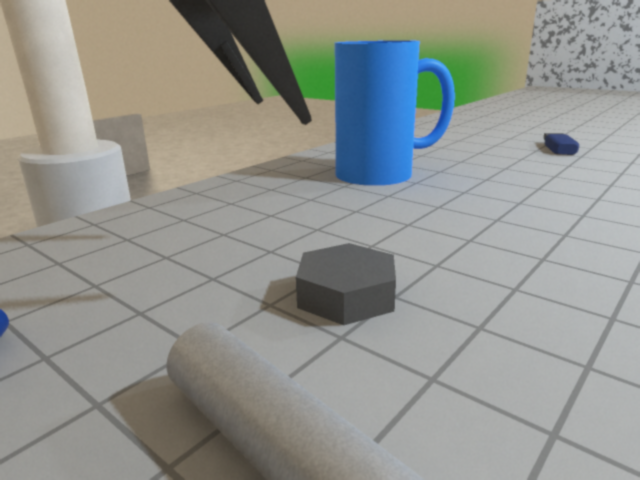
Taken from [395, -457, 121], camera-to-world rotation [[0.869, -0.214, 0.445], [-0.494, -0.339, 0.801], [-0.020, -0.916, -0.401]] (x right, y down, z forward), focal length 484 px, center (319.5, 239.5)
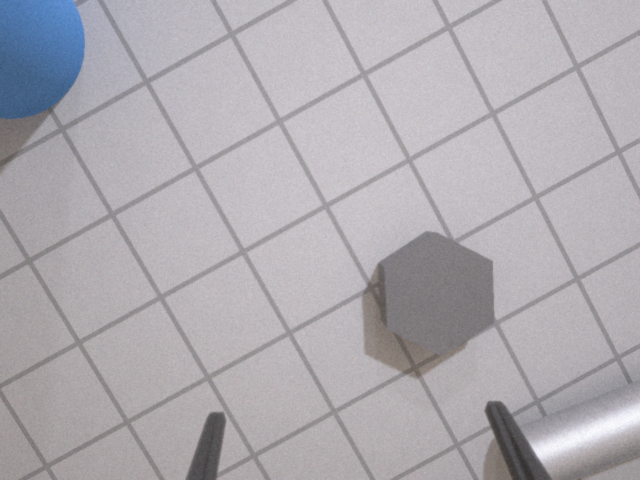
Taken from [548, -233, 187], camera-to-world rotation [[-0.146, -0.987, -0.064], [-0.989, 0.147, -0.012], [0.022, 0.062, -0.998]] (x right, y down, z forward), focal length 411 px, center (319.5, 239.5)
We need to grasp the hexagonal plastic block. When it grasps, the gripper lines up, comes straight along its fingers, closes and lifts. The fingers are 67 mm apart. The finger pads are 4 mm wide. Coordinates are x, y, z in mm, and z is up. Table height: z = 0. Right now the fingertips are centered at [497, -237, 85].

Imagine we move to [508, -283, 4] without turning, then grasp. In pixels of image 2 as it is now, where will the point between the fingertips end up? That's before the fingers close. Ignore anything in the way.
[433, 285]

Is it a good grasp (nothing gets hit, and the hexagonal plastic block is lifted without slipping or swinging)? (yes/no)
yes

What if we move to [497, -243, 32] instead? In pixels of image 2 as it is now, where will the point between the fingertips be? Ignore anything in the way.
[356, 343]

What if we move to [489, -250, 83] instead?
[409, 428]

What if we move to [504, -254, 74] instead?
[407, 358]

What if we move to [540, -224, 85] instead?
[280, 253]

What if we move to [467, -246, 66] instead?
[392, 470]

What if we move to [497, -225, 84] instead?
[309, 416]

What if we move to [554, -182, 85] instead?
[105, 220]
